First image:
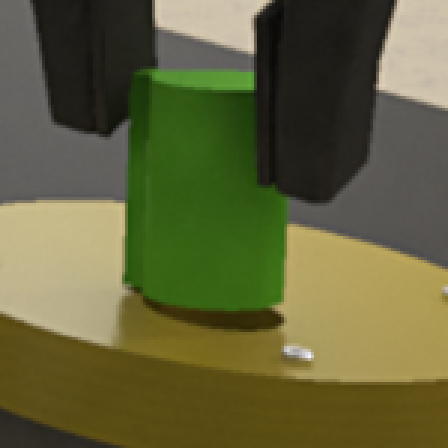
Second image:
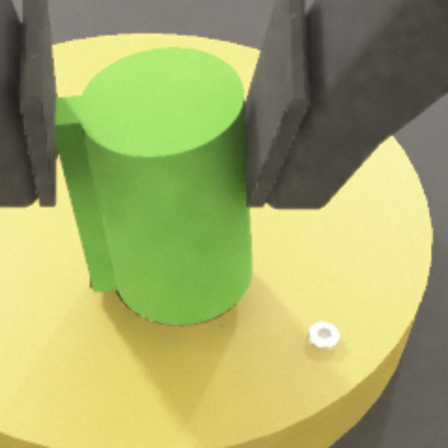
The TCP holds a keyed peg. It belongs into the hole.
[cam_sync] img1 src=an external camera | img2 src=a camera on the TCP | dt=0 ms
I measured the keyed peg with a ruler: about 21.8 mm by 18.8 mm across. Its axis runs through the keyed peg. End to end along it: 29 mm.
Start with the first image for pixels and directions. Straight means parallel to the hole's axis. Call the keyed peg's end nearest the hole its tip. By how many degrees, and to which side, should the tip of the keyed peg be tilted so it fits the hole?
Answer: 5.6° to the left

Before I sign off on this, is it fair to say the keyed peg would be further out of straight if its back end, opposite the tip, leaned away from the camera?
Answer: Yes

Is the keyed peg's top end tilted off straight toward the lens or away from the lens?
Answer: Away from the lens, 3.2 degrees.

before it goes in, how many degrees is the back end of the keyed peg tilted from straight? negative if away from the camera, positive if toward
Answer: -3.2°

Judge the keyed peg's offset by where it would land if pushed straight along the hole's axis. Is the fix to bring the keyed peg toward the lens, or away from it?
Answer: Away from the lens, 1.8 mm.
